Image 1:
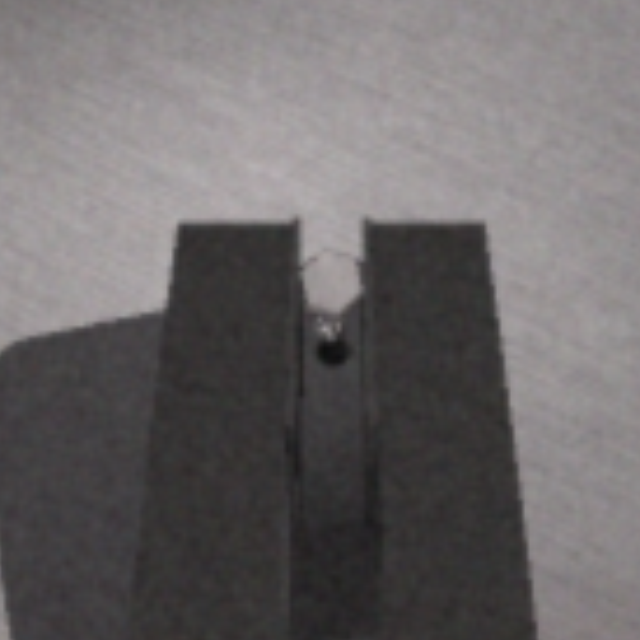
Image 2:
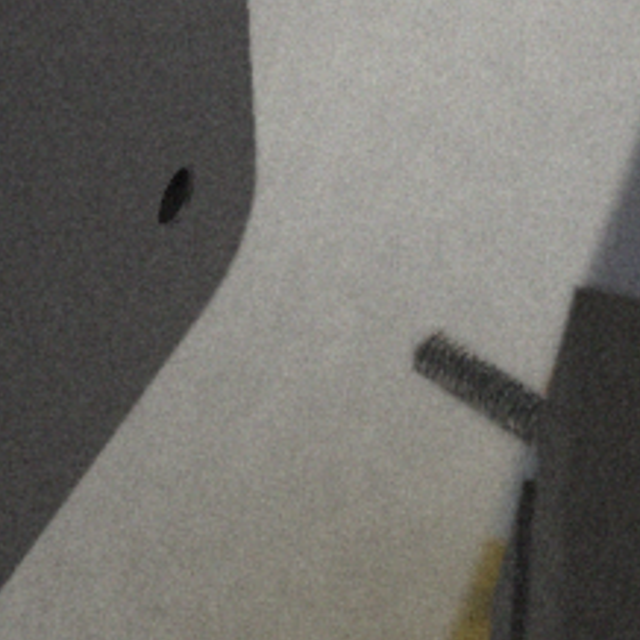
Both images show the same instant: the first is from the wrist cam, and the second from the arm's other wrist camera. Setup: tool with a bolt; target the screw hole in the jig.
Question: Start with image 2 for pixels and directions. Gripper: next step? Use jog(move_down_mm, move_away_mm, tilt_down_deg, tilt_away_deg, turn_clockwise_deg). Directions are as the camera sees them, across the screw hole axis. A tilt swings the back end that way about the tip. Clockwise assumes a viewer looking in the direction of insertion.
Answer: jog(-2.2, 2.9, -9, 9, 0)
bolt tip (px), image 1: (329, 323)
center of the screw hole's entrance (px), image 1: (333, 350)
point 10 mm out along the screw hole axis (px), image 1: (333, 314)
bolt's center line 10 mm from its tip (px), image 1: (330, 304)
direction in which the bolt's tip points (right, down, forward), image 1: [-0.02, 0.19, 0.98]
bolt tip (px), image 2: (425, 348)
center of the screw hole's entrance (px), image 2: (177, 198)
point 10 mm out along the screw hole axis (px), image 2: (339, 267)
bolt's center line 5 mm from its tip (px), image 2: (500, 397)
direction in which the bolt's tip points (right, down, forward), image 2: [-0.82, -0.53, 0.21]
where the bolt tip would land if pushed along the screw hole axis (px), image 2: (142, 226)
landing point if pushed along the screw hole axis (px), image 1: (329, 382)
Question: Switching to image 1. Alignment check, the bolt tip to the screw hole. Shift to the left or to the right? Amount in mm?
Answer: right, 0.4 mm
